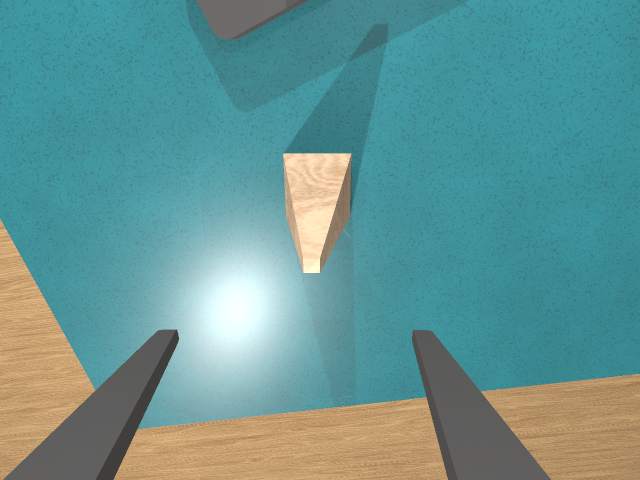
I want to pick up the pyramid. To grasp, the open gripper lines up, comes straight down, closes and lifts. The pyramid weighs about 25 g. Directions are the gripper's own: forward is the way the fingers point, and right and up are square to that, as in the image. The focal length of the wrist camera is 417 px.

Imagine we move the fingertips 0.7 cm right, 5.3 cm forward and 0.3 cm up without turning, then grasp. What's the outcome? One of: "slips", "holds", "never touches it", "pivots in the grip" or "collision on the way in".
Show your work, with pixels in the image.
Open fingertips: (236, 242) and (405, 241)
Their height above the table: 6.5 cm
Way in: clear.
The fingers overlap it by 2.1 cm from their tips.
Width at the pads: 1.2 cm
Once gripped, the pads press on it about 10° from head-on.
Weight: about 25 g
Center of mass: (316, 203), 0.1 cm horizontally from the middle of where it's gripped
The pads can hold that.
Answer: holds

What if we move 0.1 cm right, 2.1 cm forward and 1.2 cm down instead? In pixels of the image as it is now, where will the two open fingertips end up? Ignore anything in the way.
(205, 323) and (400, 323)

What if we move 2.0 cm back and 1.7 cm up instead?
(136, 333) and (435, 334)

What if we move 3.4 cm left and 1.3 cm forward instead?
(86, 306) and (297, 307)

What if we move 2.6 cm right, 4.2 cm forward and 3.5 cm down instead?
(286, 336) and (449, 337)

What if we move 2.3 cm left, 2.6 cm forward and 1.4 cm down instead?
(145, 317) and (331, 317)

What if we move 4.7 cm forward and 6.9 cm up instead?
(191, 63) and (404, 61)

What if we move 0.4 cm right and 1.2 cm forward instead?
(202, 310) and (417, 310)
